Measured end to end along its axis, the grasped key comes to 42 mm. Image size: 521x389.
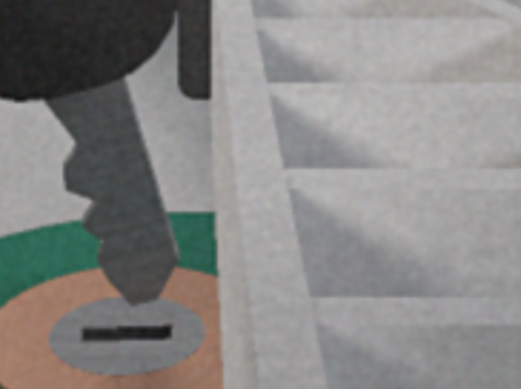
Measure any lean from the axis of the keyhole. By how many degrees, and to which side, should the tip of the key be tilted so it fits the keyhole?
13° to the left
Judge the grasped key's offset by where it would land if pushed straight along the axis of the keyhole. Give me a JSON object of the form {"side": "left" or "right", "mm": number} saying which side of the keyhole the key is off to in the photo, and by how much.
{"side": "right", "mm": 1.7}
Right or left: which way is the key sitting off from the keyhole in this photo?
right
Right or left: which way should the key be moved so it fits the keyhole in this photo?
left
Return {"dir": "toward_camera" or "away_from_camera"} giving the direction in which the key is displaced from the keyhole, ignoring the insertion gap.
{"dir": "toward_camera"}
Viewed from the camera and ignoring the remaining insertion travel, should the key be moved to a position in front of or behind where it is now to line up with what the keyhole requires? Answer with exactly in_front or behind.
behind
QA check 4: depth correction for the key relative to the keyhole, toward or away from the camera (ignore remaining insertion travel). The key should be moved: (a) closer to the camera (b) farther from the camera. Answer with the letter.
b
